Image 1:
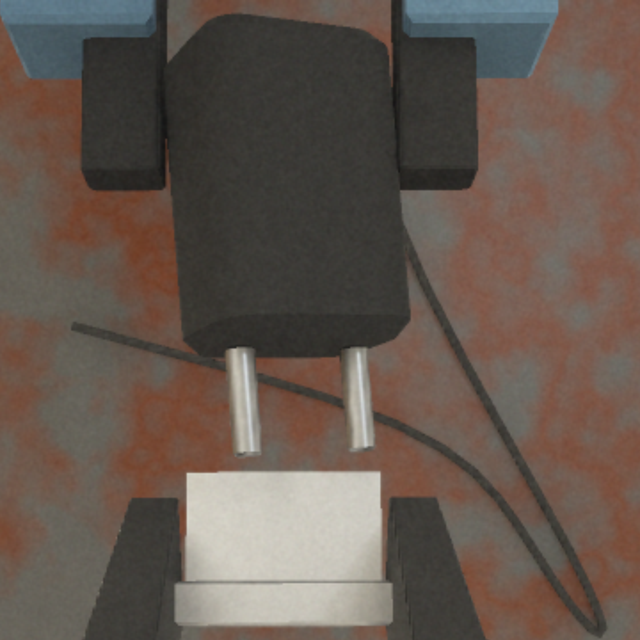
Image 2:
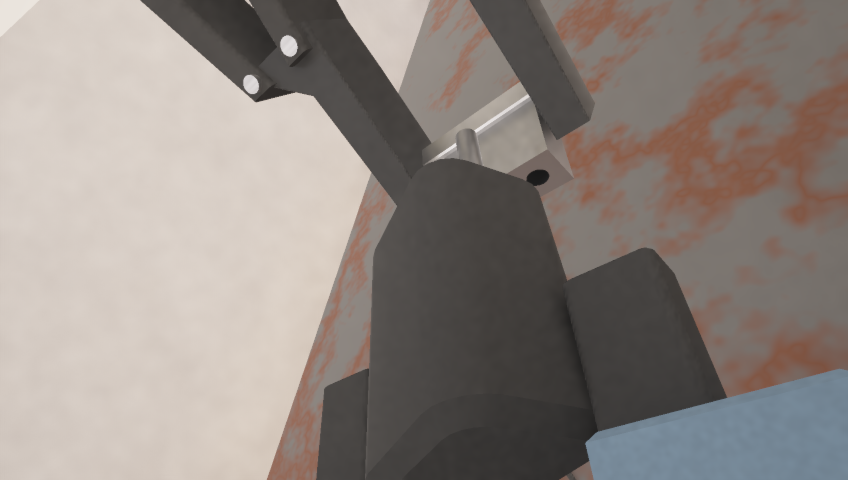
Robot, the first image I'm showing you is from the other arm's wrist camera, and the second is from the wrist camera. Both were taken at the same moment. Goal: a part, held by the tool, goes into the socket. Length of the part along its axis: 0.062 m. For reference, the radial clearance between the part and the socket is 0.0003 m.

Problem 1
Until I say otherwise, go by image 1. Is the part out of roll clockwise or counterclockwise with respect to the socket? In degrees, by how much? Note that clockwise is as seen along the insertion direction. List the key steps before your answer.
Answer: Across its tip, its midline runs from [235, 456] to [373, 450]
Matched to the socket, that would run from [228, 459] to [383, 447]
So it's rolled about 25° counterclockwise
Final answer: Counterclockwise, 25 deg
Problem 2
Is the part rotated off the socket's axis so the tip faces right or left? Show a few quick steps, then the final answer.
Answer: Tip at [306, 453]
50 mm back along its center line: [279, 123]
If it were straight, that would be at [304, 132]
The difference has a component of 24.9 px left
At about 6.57 px/mm, that's 24.9 / 6.57 = 3.8 mm
Its tail end leans asin(3.8 / 50) = 4° that way, so its tip points right
Final answer: Right
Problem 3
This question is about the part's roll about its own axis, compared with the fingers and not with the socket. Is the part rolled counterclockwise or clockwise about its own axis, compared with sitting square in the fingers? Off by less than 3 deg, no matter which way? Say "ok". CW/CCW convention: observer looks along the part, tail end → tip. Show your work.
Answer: Across its tip, its midline runs from [235, 456] to [373, 450]
Square in the fingers, that would run from [228, 459] to [383, 447]
So it's rolled about 25° counterclockwise
Final answer: Counterclockwise
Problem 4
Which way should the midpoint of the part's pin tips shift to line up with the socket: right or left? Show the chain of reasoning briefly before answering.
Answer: Tip at [306, 453], socket at [283, 477]
Gap along the axis ≈ 1.3 mm
Pushed straight in, it lands at [306, 462]
Its miss has a component of 22.8 px right
Scale that way ≈ 6.42 px/mm
Offset = 22.8 / 6.42 = 3.6 mm
Final answer: Left
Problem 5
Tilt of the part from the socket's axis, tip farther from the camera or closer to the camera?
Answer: Farther
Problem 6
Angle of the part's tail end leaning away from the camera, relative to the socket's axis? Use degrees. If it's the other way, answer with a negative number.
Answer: -4
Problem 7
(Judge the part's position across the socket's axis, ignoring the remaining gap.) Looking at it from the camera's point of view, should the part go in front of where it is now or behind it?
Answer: behind
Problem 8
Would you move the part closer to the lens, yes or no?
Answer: No
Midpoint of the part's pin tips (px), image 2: [445, 172]
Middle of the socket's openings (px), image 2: [501, 198]
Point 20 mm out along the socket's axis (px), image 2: [515, 270]
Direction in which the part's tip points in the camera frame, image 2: [-0.05, -0.71, 0.70]
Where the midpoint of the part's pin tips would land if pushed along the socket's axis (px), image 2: [445, 167]
